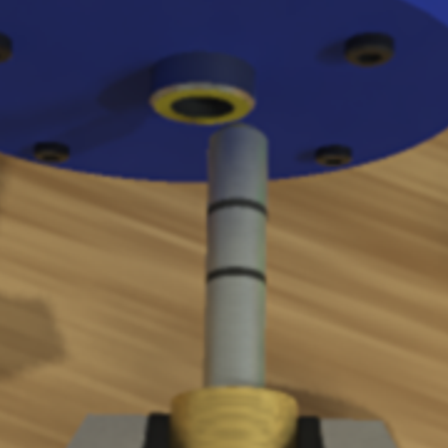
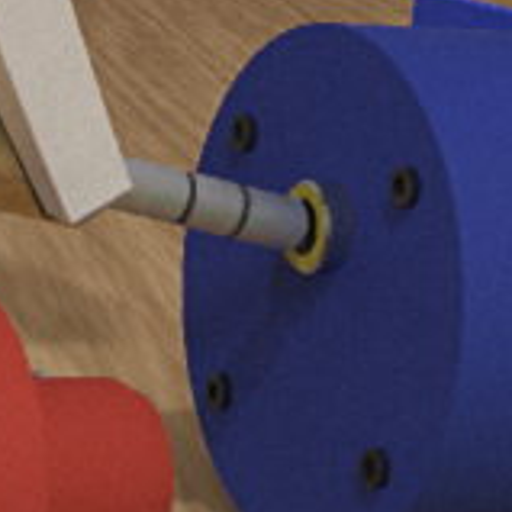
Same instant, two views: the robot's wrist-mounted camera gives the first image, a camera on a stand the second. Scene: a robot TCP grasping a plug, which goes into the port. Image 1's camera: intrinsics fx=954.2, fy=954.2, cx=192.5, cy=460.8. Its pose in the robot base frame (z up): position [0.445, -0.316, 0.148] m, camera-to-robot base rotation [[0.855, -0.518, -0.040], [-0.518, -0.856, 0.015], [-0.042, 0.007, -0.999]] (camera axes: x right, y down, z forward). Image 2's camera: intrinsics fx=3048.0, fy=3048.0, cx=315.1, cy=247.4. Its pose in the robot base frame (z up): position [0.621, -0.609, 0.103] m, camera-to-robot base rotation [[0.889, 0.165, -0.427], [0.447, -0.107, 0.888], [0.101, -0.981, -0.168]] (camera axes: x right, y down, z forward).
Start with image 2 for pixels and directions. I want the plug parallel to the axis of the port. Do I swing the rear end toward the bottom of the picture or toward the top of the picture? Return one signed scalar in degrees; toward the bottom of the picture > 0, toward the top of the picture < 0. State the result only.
12
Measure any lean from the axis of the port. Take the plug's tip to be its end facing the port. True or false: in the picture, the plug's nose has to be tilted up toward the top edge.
True
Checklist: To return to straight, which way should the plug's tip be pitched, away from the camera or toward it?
The tip should be pitched 3° toward the camera.
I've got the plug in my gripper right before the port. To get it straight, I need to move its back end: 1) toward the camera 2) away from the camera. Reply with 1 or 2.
2
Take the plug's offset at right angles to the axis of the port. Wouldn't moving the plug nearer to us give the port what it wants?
No
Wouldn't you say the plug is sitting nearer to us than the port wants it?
Yes
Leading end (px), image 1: (238, 134)
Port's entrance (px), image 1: (202, 107)
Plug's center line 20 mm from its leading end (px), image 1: (235, 310)
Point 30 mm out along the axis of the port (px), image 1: (195, 383)
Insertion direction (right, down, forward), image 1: [0.03, -1.00, -0.01]
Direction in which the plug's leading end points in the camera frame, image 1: [0.03, -0.98, 0.20]
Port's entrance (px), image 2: (302, 226)
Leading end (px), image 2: (297, 226)
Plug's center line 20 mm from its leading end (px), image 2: (156, 191)
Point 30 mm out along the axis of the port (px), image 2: (80, 226)
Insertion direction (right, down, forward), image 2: [0.86, 0.00, 0.52]
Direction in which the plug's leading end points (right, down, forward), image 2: [0.81, 0.20, 0.55]
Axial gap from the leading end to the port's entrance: 3 mm
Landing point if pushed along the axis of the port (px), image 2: (320, 226)
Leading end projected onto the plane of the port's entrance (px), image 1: (238, 105)
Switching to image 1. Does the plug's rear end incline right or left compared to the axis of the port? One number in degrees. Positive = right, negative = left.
0
